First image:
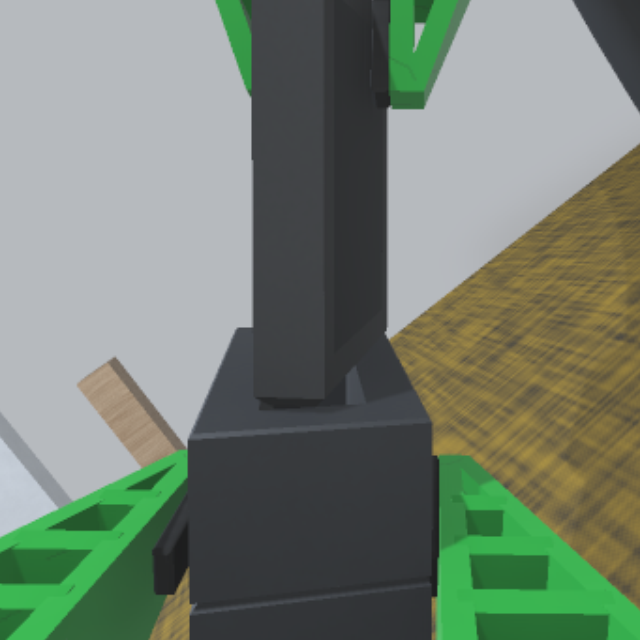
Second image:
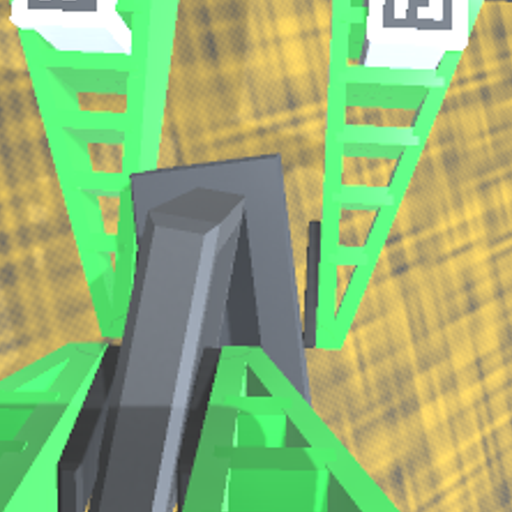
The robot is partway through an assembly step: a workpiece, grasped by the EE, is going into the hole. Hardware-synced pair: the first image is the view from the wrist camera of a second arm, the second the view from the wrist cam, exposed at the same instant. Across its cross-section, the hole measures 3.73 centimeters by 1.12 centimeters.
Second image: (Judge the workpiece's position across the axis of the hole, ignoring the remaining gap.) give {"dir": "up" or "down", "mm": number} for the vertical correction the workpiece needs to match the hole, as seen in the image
{"dir": "down", "mm": 3.9}

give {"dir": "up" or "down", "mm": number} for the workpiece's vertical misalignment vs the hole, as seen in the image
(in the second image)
{"dir": "up", "mm": 3.9}

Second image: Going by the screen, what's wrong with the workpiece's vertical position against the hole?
It's high

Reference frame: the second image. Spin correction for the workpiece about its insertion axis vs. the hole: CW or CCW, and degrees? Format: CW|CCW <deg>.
CCW 18

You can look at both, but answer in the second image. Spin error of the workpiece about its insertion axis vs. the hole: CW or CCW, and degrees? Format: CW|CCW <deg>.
CW 18

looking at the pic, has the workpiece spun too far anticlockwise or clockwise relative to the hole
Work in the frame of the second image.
clockwise

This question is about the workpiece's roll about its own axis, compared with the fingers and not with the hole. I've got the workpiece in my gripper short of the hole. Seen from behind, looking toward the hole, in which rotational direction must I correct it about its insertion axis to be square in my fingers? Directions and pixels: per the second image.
Counter-clockwise

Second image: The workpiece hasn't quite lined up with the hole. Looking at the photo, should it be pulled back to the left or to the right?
It should be pulled back to the right.

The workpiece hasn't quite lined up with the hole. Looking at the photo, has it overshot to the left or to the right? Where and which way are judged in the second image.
It has overshot to the left.

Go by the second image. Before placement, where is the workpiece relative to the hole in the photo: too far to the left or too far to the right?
It's too far to the left.
